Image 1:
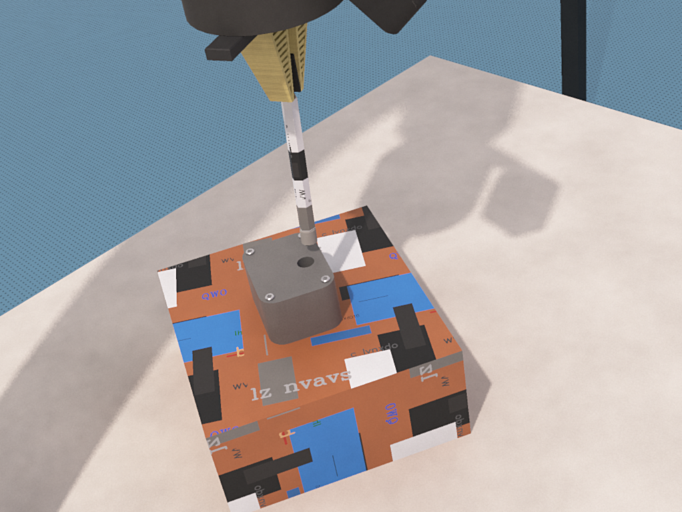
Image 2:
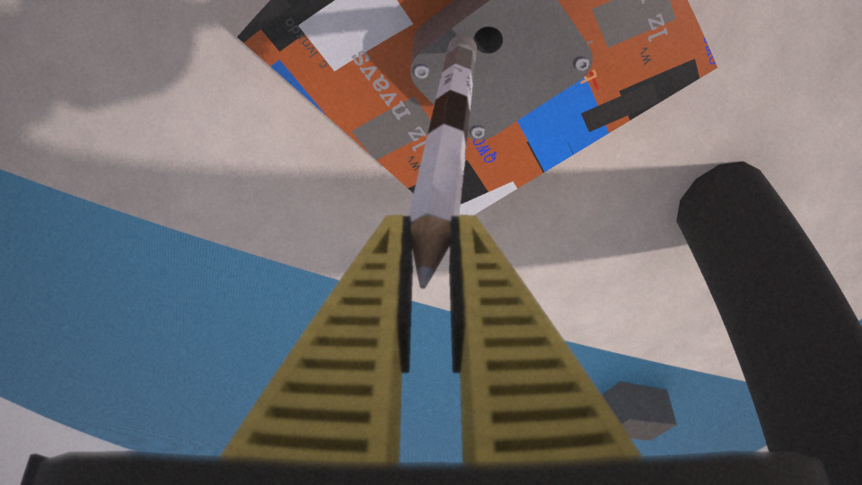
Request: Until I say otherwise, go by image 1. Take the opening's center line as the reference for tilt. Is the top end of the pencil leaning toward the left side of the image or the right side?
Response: Right side

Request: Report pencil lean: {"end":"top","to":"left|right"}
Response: {"end":"top","to":"right"}

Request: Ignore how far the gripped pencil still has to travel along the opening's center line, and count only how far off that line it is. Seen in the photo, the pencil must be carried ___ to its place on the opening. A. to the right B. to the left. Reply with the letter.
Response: B

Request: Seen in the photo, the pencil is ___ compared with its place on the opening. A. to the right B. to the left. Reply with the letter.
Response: A

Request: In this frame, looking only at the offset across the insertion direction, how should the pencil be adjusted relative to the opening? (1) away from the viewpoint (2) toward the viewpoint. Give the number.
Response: 2

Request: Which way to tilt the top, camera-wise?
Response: Toward the camera.

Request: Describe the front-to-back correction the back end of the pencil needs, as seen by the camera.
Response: Leaning toward the camera

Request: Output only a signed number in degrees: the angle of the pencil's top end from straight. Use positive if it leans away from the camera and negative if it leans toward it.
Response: 6
